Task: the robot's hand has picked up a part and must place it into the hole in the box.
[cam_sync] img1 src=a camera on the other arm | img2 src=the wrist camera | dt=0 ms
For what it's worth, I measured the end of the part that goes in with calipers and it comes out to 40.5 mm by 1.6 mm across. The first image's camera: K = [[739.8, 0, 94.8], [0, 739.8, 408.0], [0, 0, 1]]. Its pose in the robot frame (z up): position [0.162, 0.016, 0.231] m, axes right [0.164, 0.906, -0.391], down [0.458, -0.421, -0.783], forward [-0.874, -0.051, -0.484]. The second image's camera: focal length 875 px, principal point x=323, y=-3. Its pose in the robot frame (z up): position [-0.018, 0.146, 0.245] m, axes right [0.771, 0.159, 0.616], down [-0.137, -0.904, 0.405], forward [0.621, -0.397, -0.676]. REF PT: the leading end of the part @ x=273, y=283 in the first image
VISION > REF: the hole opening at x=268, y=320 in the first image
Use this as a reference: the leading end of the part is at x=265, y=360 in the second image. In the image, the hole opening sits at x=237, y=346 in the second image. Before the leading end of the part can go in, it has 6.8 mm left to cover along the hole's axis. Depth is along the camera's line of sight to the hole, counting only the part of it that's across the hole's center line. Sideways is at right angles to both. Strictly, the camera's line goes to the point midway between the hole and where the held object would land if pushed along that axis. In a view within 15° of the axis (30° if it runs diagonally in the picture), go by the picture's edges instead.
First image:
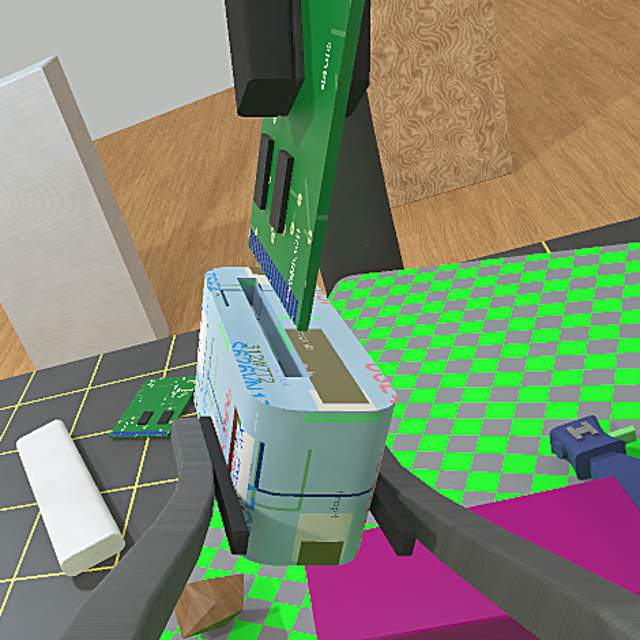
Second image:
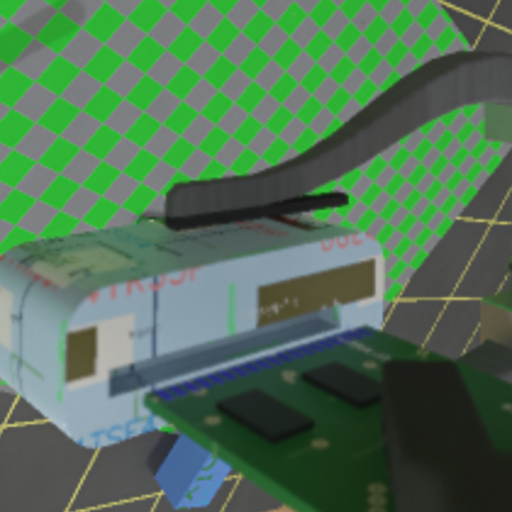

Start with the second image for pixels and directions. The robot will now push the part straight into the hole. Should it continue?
Yes. It's lined up and straight, so slide it straight in.
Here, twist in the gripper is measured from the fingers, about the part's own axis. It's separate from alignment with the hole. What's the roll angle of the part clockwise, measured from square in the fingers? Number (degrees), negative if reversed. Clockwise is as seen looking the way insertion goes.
0.0
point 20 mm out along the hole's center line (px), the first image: x=284, y=205
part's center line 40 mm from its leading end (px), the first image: x=310, y=17
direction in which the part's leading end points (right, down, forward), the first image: [-0.01, 0.87, 0.50]
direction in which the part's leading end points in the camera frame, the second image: [-0.66, 0.00, 0.75]
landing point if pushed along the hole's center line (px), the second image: x=237, y=346
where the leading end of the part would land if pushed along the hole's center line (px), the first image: x=268, y=320
